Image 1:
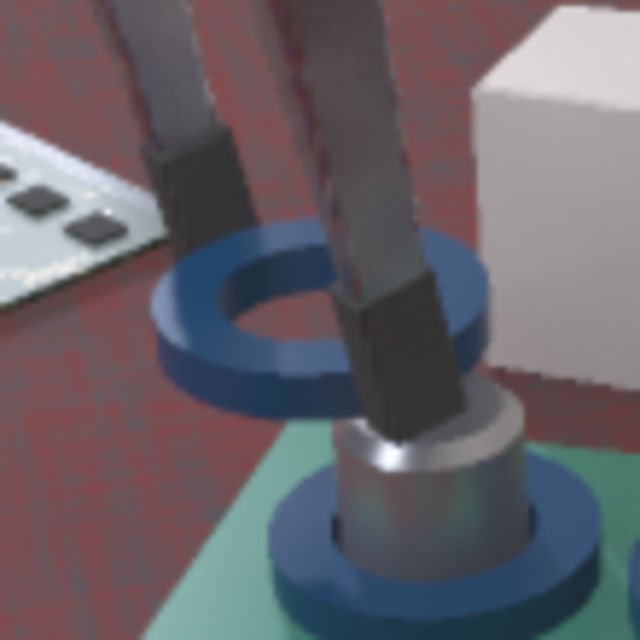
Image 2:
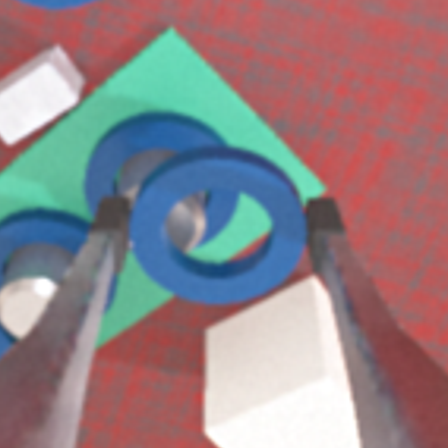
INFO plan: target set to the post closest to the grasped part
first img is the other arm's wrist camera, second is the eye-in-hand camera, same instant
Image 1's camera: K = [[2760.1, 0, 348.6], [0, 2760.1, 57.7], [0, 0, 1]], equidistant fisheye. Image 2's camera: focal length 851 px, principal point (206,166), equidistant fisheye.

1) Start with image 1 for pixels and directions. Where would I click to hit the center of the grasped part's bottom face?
(324,339)

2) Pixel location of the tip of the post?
(427,404)

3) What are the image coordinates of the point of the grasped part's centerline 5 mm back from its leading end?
(321,299)

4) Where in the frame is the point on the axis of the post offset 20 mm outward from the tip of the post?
(416,239)

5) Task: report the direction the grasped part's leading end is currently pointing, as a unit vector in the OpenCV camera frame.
[0.07, 0.92, 0.38]

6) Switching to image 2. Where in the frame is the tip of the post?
(157,227)

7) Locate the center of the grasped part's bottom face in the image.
(218,219)

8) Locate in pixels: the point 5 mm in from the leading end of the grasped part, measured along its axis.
(217,233)

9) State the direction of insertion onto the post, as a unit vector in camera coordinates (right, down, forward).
[0.01, -0.51, 0.86]

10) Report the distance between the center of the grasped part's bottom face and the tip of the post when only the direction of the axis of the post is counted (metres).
0.0038 m

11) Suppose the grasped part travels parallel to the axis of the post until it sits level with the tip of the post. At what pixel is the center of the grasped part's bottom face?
(218,210)

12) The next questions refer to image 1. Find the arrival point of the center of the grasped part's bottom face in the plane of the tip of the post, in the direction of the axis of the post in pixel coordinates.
(326,369)

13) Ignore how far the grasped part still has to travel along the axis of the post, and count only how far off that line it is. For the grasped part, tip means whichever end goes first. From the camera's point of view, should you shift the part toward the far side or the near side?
The near side
